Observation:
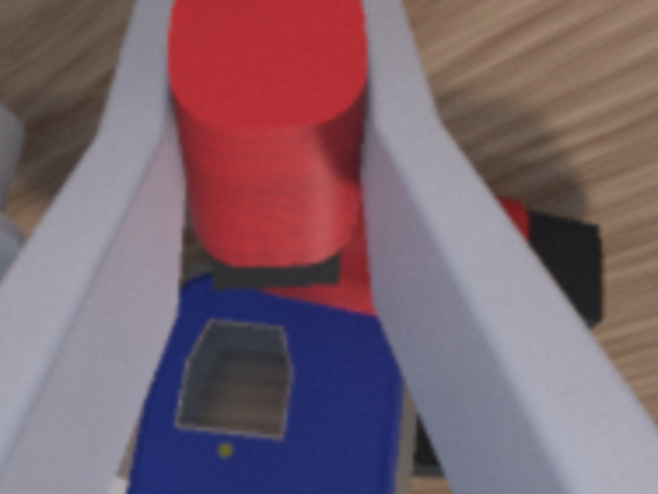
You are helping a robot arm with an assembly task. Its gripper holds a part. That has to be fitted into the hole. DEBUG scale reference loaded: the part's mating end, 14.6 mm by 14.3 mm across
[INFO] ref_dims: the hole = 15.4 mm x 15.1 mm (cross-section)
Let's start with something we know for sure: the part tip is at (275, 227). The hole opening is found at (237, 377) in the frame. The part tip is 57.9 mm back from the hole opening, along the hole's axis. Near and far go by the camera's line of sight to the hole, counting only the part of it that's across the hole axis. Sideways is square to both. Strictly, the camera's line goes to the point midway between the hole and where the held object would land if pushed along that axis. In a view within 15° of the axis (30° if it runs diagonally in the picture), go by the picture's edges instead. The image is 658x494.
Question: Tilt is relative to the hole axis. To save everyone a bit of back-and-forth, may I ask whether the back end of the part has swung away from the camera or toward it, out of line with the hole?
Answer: Toward
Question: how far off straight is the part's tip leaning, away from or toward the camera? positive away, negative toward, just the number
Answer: +4°
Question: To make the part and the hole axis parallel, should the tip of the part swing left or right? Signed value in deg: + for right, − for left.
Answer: 4
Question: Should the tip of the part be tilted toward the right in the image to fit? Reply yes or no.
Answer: yes
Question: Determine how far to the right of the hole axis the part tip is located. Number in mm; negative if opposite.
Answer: 11
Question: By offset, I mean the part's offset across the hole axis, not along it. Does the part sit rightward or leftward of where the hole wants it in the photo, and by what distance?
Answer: Rightward, 11 mm
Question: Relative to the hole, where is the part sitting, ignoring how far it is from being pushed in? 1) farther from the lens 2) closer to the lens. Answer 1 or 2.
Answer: 2
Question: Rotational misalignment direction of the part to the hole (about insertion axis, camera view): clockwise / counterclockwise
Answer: counterclockwise
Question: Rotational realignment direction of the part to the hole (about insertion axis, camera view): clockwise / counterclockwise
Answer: clockwise
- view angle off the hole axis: 19°
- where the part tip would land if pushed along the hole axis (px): (318, 379)
